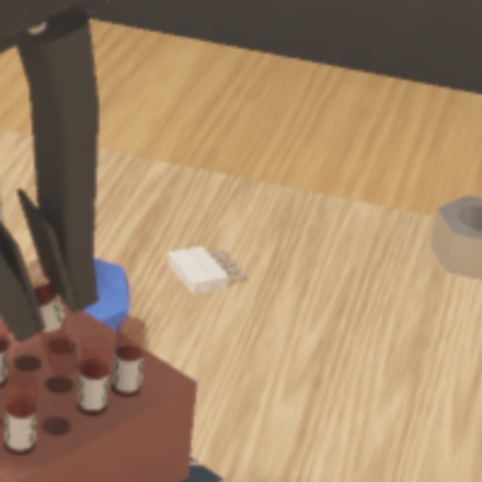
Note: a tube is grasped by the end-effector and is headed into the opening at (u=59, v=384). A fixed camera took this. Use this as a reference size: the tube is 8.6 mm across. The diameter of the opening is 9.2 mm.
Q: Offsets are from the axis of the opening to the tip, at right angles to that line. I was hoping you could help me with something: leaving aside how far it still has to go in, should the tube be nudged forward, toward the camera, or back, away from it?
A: back

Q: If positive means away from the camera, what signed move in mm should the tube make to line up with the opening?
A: +5.3 mm

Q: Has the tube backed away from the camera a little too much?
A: No

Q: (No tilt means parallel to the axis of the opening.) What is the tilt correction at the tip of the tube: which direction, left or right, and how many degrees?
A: Left, 14°

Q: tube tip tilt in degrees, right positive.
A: 14

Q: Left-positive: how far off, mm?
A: -1.6 mm

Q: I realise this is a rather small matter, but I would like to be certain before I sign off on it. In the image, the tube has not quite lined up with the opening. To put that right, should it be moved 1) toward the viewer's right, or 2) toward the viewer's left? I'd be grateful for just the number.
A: 2

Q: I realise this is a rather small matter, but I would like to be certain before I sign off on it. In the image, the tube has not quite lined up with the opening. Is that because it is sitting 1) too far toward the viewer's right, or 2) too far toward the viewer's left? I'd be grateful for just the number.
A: 1

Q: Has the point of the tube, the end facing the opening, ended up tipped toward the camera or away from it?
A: Away from it

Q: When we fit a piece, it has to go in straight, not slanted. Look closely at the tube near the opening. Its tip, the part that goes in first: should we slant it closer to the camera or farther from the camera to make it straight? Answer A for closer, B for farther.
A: A

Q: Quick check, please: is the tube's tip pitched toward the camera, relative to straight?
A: No
